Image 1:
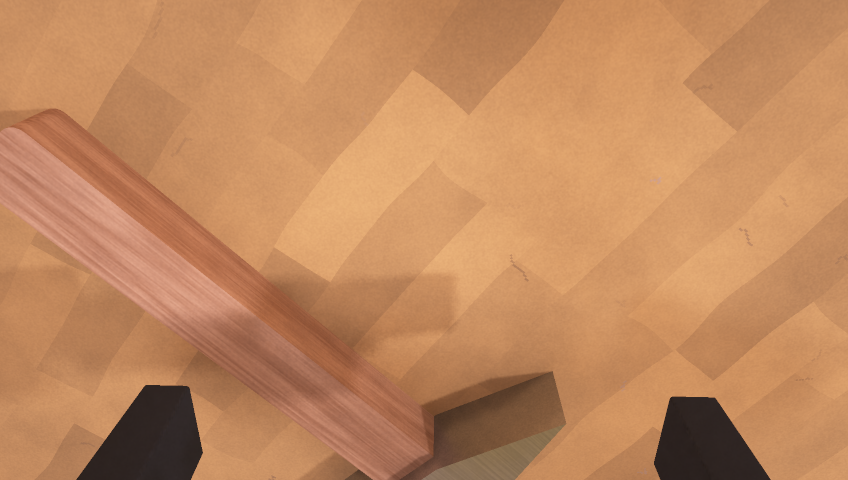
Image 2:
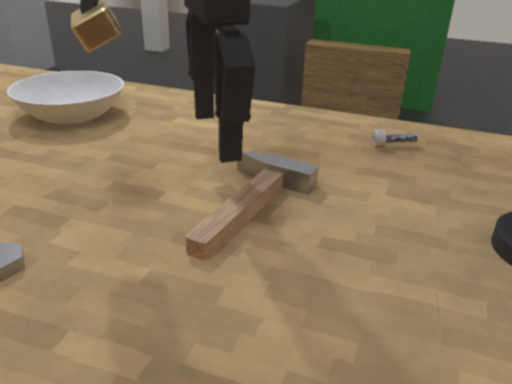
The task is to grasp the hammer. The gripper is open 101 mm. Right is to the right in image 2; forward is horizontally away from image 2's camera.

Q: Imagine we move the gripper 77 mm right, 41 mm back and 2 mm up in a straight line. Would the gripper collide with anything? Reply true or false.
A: false
